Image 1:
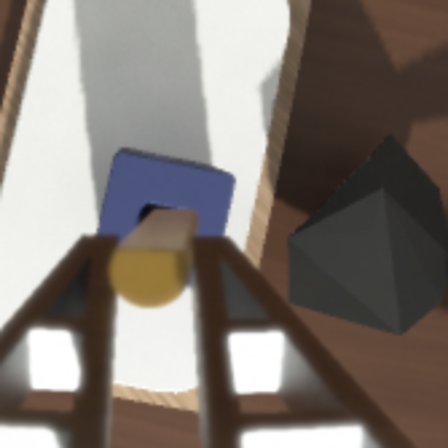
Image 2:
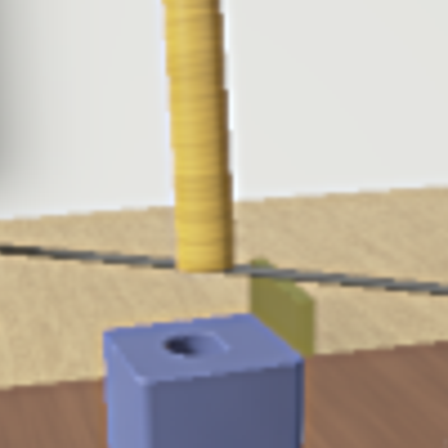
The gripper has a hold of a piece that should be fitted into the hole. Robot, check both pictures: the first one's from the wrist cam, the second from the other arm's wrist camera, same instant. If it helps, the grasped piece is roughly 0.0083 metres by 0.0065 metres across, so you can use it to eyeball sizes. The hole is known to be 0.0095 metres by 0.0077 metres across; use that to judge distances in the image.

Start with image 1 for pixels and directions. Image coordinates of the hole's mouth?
(163,221)
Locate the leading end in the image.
(175,222)
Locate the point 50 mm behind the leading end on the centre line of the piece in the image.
(160,250)
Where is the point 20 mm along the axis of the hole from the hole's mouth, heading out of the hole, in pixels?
(167,232)
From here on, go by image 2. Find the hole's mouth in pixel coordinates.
(199,343)
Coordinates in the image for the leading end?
(208,268)
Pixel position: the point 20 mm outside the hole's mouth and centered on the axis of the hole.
(195,201)
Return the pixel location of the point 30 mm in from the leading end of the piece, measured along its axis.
(196,44)
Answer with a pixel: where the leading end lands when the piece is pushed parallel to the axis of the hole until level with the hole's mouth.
(210,345)
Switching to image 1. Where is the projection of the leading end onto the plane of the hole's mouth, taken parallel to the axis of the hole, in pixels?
(172,217)
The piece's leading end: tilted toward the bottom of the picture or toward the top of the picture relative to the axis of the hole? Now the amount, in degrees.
down, 1 degree
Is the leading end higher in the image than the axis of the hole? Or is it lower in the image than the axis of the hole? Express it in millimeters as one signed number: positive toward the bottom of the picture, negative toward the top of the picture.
-0.8
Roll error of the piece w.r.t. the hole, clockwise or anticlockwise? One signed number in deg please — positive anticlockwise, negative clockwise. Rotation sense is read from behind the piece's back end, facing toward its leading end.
11
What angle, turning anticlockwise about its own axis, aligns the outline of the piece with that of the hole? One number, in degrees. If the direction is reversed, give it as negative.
-11
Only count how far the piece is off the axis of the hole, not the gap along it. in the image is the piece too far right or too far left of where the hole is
too far right
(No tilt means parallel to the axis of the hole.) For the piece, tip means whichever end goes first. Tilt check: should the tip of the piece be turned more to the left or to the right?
left
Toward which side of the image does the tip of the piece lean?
Right
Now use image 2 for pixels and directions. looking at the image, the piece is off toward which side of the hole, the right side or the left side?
the right side
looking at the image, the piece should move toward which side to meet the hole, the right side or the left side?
the left side
